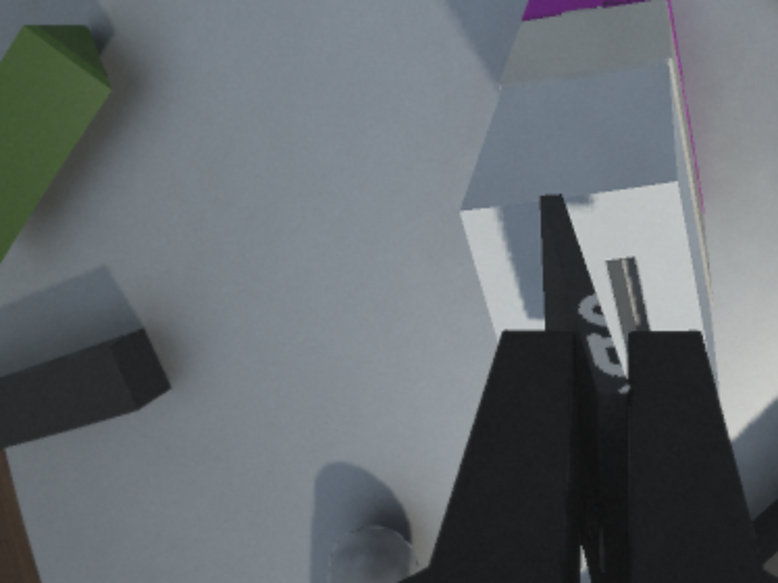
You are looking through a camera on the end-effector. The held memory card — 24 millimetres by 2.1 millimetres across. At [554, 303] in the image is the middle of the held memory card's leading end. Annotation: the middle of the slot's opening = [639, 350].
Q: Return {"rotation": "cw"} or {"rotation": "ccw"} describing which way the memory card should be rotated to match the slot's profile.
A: {"rotation": "ccw"}

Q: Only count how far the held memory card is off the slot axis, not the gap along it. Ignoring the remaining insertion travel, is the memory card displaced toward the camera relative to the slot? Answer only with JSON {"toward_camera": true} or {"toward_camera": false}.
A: {"toward_camera": true}

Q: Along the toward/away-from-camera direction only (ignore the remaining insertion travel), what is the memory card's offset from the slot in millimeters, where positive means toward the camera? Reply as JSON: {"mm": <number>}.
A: {"mm": 11.1}

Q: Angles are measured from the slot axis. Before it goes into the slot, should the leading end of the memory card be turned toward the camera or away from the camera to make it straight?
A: toward

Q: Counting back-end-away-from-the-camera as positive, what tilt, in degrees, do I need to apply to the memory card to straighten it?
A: 6 degrees

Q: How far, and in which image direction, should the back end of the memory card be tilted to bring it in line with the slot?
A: 12° to the left

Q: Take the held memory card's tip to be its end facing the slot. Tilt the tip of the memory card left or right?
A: Right
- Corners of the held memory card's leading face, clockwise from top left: [539, 194], [561, 193], [568, 398], [548, 400]
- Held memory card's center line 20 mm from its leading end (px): [587, 424]
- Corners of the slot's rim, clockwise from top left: [605, 261], [634, 257], [670, 428], [644, 431]
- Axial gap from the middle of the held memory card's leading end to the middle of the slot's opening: 7.2 mm
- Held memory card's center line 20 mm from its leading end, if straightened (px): [535, 441]
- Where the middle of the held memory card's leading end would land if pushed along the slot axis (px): [559, 263]
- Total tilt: 13 deg
